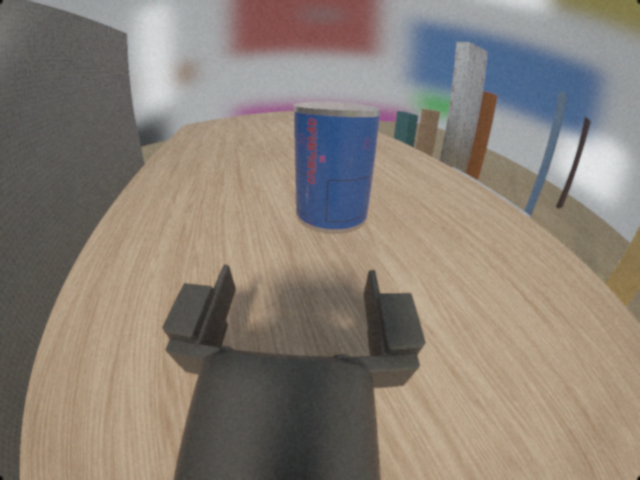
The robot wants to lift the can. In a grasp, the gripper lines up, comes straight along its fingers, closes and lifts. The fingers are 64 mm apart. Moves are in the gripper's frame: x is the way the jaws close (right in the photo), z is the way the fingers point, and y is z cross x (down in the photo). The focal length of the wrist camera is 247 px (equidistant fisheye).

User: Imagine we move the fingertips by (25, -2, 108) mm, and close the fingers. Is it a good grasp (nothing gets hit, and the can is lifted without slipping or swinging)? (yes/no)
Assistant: no

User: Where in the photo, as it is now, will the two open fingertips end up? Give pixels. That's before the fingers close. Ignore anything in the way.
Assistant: (301, 183) and (378, 186)

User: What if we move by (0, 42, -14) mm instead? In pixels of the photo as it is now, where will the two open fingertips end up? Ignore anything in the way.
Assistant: (244, 345) and (356, 350)
